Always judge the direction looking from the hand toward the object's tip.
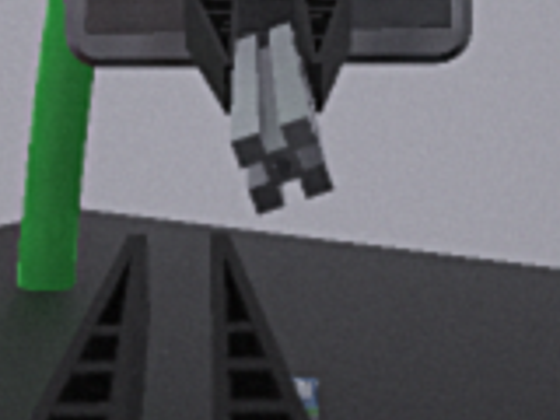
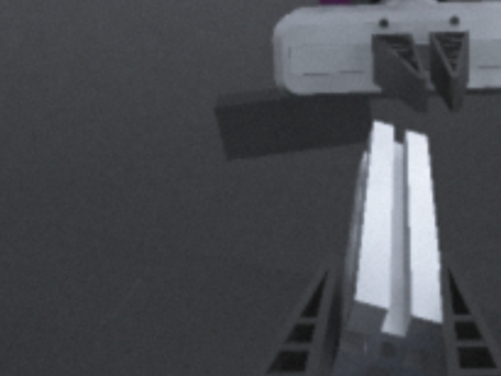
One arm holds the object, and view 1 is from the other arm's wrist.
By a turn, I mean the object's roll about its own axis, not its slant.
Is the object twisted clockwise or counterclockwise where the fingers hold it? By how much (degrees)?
clockwise, 18.5 degrees
